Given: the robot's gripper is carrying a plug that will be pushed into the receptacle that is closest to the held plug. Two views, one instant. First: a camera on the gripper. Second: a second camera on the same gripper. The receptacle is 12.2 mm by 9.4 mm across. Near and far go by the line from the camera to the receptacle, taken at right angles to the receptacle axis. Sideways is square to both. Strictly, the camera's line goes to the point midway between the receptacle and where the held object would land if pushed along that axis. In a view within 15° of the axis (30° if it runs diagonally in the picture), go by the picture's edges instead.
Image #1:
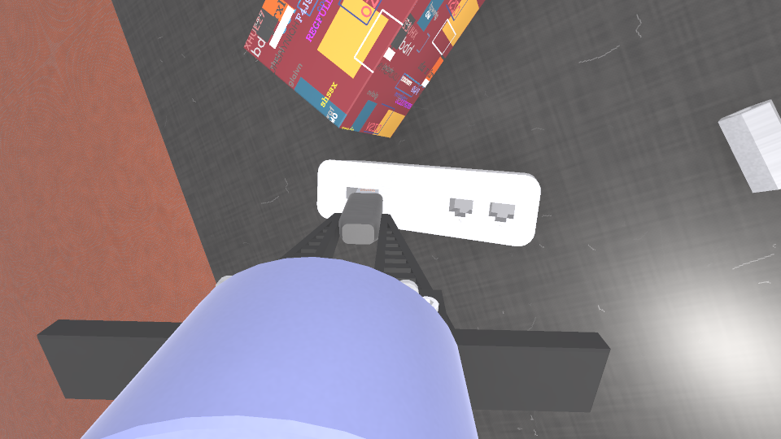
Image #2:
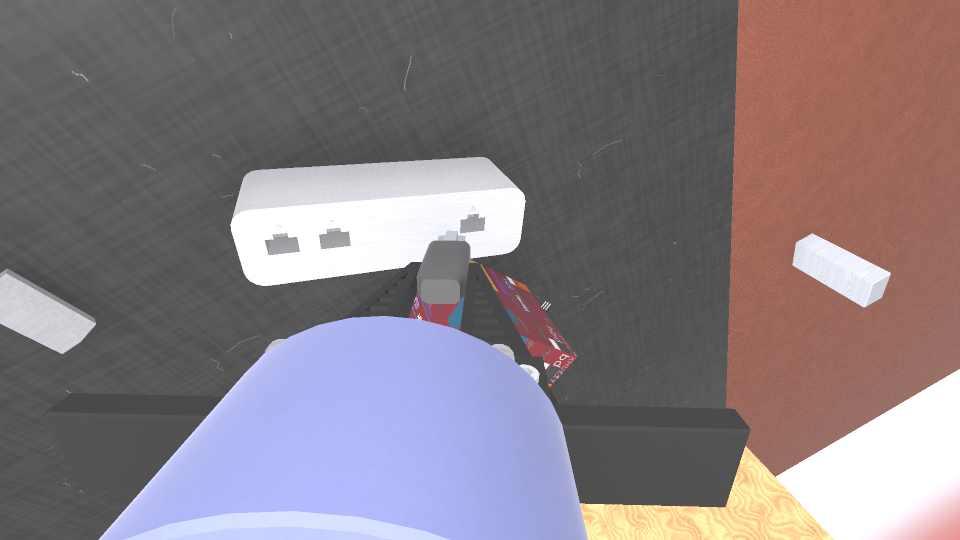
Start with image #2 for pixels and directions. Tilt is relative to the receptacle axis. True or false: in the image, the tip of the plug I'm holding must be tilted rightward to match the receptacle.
False

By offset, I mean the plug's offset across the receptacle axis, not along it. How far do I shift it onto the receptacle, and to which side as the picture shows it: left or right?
12.0 mm to the right

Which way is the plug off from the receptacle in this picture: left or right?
left

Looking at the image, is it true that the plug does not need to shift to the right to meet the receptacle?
No

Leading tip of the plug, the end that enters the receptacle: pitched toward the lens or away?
Away

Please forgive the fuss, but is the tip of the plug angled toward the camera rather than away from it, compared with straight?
No

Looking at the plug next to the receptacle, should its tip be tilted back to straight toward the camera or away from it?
Its tip should be tilted back toward the camera.
